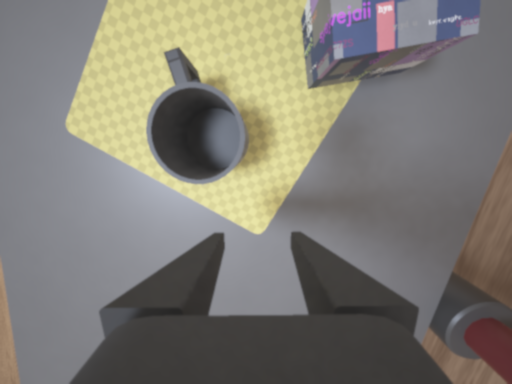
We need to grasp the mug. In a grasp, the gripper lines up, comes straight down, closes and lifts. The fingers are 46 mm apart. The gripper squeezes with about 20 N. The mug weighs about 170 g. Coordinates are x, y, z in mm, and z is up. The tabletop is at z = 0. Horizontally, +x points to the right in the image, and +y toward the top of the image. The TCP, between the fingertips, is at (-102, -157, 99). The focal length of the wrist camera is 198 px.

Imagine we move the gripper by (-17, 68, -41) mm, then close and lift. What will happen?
It's held firmly, and lifts cleanly.
